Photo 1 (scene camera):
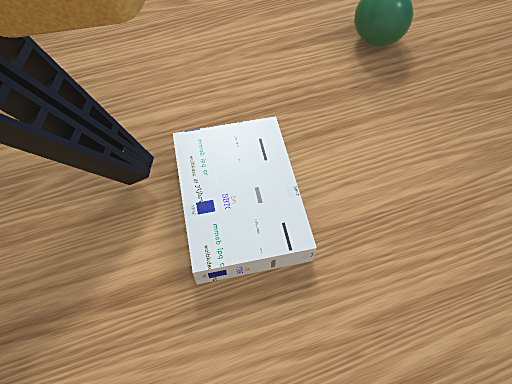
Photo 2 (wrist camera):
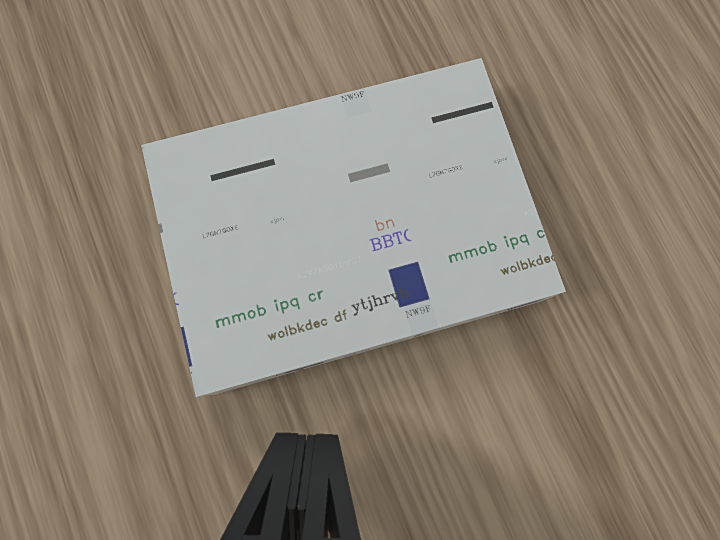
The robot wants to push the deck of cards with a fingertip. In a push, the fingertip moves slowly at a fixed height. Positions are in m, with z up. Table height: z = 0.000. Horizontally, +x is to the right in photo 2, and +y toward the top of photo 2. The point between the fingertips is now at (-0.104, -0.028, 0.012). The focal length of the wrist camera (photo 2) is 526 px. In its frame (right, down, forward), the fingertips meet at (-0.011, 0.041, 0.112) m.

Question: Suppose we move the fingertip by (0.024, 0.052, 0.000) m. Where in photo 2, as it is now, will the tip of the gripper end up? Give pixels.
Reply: (416, 223)

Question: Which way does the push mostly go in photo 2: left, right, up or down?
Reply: up

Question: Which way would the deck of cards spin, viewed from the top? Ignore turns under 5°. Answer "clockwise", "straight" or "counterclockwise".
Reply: counterclockwise
